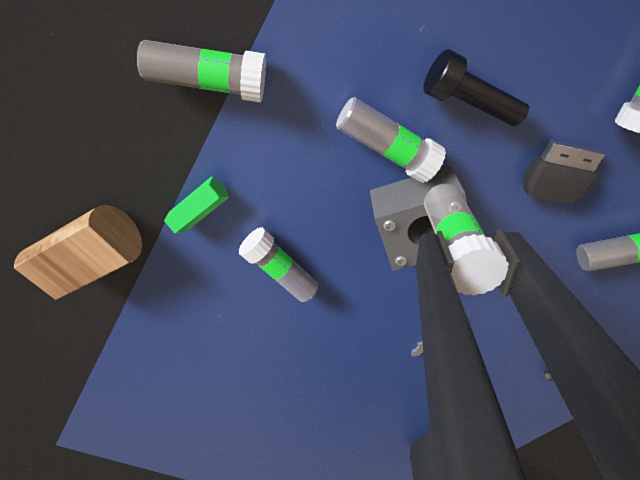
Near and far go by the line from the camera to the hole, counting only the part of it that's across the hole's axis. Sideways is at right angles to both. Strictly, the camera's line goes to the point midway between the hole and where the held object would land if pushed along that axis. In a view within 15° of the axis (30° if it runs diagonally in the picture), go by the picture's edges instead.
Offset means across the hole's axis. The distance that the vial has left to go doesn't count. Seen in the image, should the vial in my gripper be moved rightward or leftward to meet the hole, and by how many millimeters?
Leftward, 10.9 mm
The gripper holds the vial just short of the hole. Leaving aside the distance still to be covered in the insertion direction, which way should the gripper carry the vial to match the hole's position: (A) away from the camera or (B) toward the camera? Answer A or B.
A
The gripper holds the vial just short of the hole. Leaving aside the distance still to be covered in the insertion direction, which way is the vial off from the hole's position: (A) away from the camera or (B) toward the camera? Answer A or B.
B
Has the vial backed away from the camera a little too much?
No
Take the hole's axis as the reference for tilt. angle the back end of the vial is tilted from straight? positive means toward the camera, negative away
+2°
